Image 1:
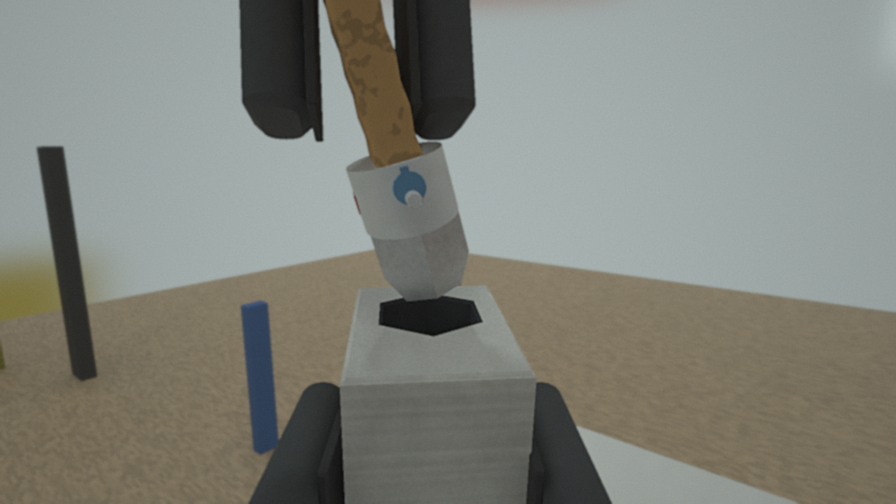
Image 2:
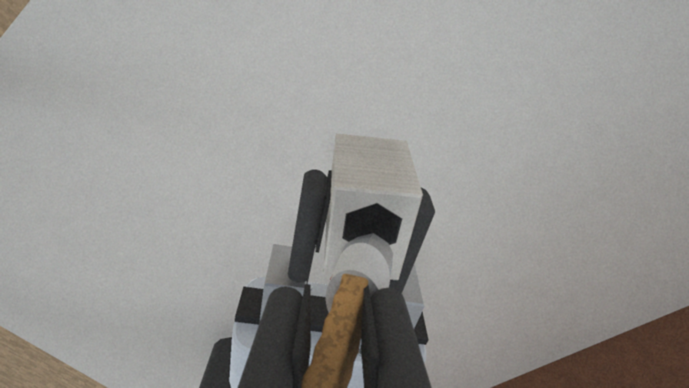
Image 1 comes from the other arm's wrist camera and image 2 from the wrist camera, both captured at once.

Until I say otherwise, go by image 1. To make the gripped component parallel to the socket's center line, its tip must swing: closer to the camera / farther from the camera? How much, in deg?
3 degrees closer

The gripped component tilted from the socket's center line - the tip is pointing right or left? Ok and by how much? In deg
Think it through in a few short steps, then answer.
Tip at (431, 286)
50 mm back along its center line: (364, 58)
If it were straight, that would be at (433, 50)
The difference has a component of 68.2 px left
At about 5.07 px/mm, that's 68.2 / 5.07 = 13.5 mm
Its tail end leans asin(13.5 / 50) = 16° that way, so its tip points right
Final answer: 16 degrees right

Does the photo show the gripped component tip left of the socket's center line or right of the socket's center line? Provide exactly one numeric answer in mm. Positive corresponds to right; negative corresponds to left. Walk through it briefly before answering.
Tip at (431, 286), socket at (429, 312)
Gap along the axis ≈ 7.5 mm
Pushed straight in, it lands at (431, 317)
Its miss has a component of 2.3 px right
Scale that way ≈ 4.28 px/mm
Offset = 2.3 / 4.28 = 0.5 mm
Final answer: 0.5

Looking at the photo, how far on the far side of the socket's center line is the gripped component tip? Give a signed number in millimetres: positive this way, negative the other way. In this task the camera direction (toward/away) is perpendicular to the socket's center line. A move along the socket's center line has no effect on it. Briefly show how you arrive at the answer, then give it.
Image 1: tip at (431, 286), socket at (429, 312)
Image 2: tip at (372, 246), socket at (371, 228)
Let g be the gap along the axis, d the offset away from image 1's camera, and s the offset to the right in image 1
s ≈ 0.5 mm
In image 1 it looks 5.7 mm out along the axis: 0.92 g + 0.38 d = 5.7
In image 2 it looks 7.3 mm out along the axis: 0.65 g - 0.73 d + 0.23 s = 7.3
Solving: g = 7.5 mm, d = -3.2 mm
Final answer: -3.2

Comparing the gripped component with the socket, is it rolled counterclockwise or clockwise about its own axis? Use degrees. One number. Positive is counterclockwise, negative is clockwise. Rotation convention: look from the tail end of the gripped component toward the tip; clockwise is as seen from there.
5

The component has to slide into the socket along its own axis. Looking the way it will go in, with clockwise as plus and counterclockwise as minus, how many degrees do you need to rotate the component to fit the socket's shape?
+5°

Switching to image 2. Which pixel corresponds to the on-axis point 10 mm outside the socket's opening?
(373, 244)

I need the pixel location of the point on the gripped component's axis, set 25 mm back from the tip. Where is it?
(357, 292)

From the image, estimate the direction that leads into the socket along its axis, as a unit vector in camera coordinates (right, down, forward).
[0.00, -0.57, 0.82]

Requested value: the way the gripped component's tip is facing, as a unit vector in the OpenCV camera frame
[0.27, -0.55, 0.79]

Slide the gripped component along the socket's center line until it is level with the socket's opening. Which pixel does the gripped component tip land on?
(371, 234)
